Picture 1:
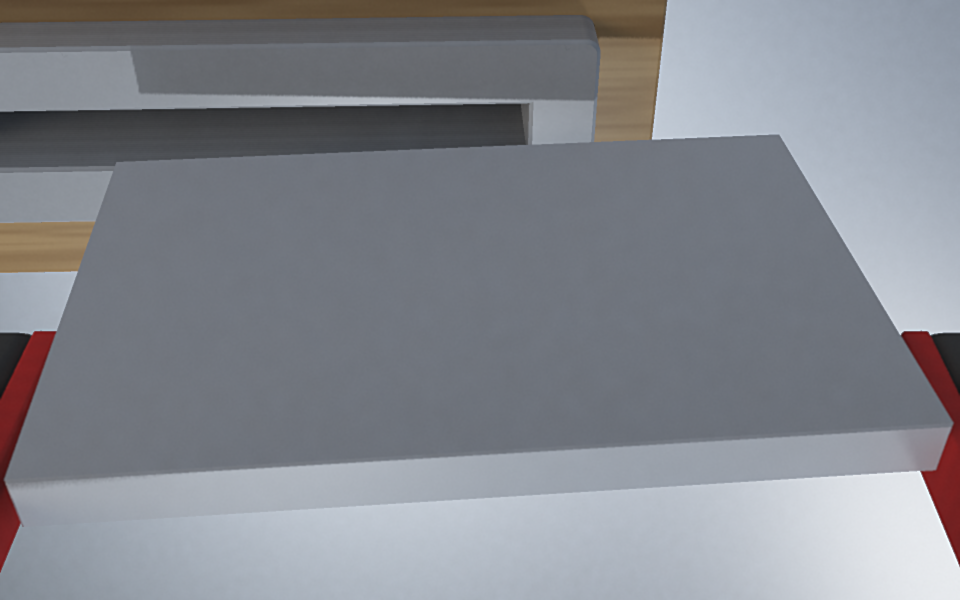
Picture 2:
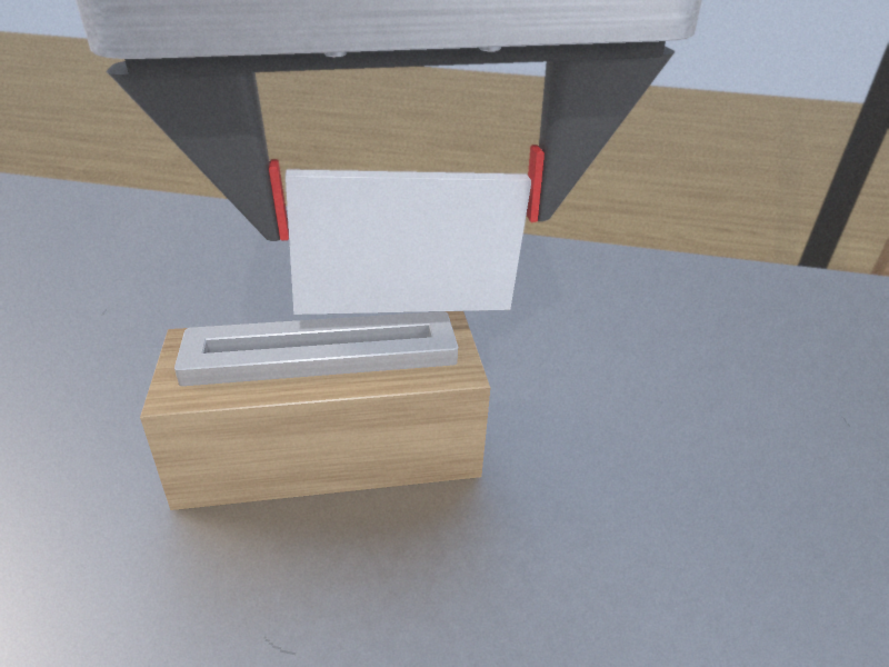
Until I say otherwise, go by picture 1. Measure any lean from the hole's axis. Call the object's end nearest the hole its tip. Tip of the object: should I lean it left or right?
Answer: Right.

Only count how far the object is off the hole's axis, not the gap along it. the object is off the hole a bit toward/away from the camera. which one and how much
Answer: toward, 6.4 mm

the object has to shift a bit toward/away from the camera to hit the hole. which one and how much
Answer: away, 6.4 mm

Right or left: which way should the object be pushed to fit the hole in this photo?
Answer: It should be pushed to the left.

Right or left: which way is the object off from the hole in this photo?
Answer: It's off to the right.

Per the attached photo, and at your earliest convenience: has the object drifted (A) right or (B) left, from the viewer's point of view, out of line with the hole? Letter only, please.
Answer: A
